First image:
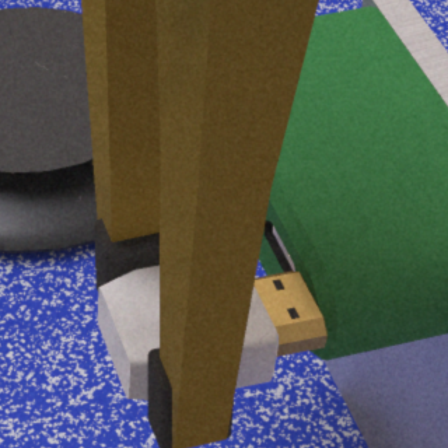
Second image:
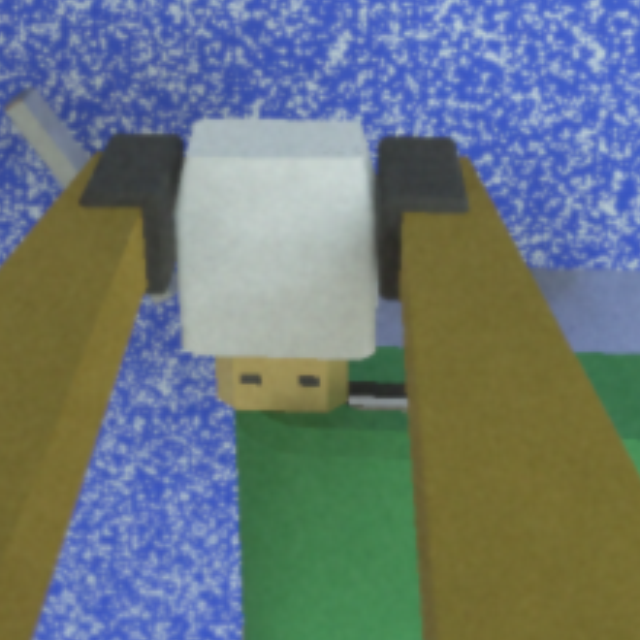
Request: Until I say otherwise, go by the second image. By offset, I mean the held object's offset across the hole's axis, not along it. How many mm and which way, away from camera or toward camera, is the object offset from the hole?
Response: 1 mm toward the camera.

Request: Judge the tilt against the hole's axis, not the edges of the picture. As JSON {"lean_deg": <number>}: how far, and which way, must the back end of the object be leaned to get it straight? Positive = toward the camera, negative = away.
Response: {"lean_deg": -2}

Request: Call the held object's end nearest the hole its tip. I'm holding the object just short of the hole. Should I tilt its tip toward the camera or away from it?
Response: Toward the camera.

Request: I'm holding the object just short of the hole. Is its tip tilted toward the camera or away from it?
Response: Away from the camera.

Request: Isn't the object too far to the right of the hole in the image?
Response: No

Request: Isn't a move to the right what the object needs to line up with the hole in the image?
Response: Yes
